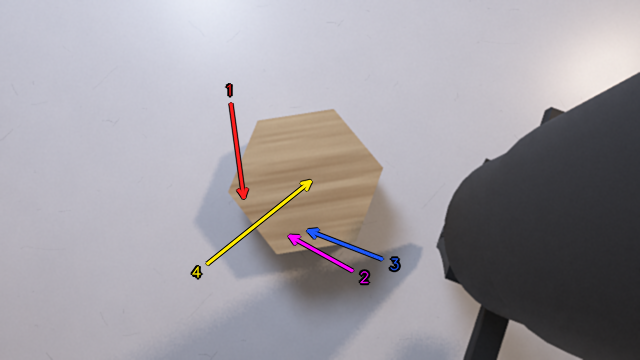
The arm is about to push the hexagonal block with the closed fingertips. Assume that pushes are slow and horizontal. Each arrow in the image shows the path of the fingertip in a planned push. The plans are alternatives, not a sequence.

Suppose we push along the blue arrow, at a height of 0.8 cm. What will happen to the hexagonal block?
It slides, and turns clockwise by about 20° (seen from above).

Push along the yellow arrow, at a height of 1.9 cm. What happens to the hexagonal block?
It slides along with almost no turn.
